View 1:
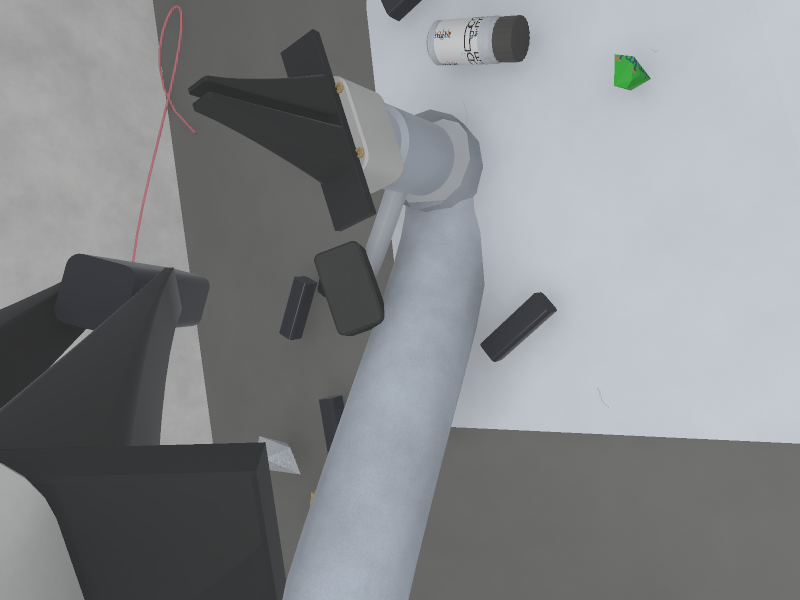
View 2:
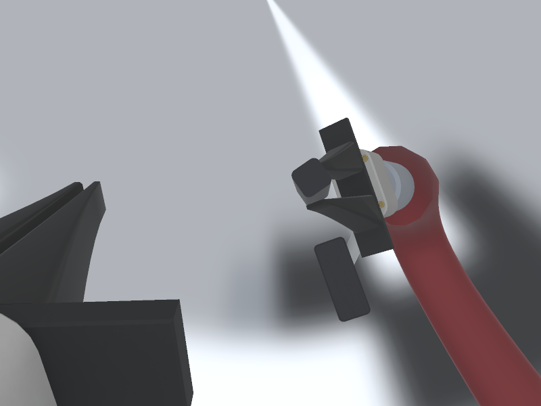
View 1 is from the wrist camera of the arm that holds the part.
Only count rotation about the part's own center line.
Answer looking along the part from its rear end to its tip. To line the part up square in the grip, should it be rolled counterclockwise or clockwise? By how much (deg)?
Counterclockwise, 17°
